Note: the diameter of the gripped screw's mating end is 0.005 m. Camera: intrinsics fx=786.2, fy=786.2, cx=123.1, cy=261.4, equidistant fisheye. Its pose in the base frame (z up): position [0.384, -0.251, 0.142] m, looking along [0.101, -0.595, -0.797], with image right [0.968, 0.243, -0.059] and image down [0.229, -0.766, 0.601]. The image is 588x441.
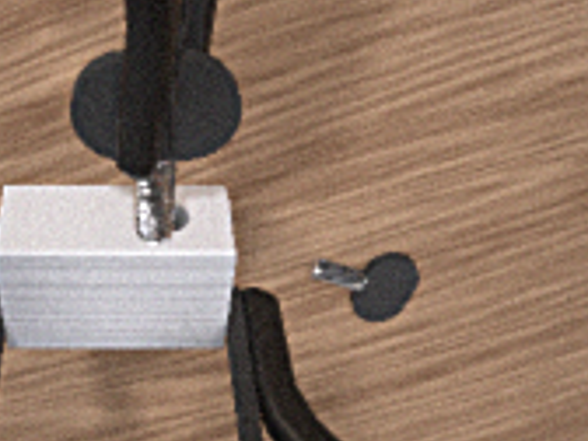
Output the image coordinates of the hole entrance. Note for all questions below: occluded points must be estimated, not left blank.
(168, 217)
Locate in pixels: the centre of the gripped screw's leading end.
(154, 231)
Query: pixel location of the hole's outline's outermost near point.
(167, 231)
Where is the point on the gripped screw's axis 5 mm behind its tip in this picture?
(155, 200)
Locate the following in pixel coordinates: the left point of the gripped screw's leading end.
(135, 230)
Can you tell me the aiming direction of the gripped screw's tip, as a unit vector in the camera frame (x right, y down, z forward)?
[0.02, 0.72, 0.69]
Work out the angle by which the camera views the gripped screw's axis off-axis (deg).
48
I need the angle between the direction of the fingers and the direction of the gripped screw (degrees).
6
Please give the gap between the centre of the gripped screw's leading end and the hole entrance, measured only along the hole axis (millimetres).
0
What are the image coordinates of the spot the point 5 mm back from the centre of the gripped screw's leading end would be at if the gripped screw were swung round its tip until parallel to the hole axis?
(155, 201)
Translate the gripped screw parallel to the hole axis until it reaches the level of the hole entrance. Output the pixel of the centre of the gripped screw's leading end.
(154, 232)
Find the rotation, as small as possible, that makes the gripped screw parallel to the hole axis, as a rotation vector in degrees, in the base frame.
[1, 0, -1]
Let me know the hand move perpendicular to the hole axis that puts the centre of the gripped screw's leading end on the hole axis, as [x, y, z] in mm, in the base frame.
[1.5, 0.8, -3.0]
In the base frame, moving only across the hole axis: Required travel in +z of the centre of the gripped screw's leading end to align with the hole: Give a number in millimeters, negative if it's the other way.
-3
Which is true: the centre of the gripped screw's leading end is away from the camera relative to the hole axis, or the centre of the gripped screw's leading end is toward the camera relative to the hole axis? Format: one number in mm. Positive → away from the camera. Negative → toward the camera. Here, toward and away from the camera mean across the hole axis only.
-3
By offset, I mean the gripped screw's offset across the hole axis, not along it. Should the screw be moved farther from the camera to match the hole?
Yes
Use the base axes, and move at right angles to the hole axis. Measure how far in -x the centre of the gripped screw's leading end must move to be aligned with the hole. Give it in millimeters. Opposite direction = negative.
-2
